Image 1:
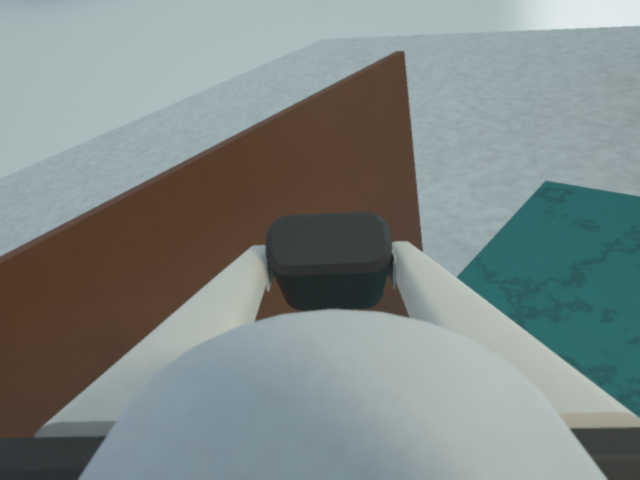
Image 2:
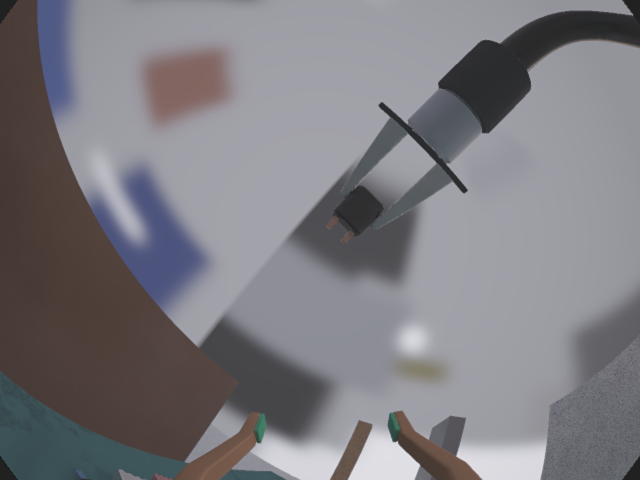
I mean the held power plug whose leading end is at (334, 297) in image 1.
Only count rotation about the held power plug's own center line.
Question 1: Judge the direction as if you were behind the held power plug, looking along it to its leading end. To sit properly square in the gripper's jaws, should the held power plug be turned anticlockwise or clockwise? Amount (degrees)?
0°
